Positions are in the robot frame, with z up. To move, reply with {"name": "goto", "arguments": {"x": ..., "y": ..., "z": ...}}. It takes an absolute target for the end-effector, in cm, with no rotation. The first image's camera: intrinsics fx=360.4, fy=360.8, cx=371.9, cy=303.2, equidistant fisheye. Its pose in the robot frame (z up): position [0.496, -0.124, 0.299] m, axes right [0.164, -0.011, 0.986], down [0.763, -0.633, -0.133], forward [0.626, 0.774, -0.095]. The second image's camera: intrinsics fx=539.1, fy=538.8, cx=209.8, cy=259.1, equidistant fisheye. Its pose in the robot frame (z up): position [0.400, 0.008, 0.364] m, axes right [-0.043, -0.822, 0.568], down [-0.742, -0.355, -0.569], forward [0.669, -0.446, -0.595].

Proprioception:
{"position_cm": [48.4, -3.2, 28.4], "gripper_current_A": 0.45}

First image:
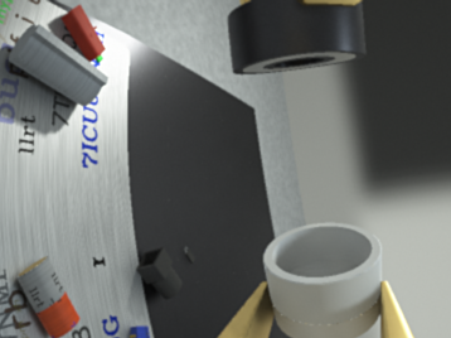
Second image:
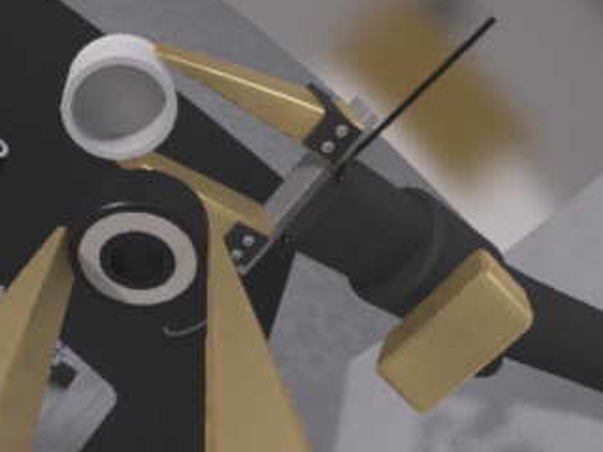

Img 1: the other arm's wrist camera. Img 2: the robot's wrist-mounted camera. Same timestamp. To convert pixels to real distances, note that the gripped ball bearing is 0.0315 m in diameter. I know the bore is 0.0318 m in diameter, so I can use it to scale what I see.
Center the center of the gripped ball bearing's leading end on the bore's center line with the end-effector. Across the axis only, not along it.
{"name": "goto", "arguments": {"x": 48.4, "y": -2.4, "z": 28.5}}
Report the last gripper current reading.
0.45 A
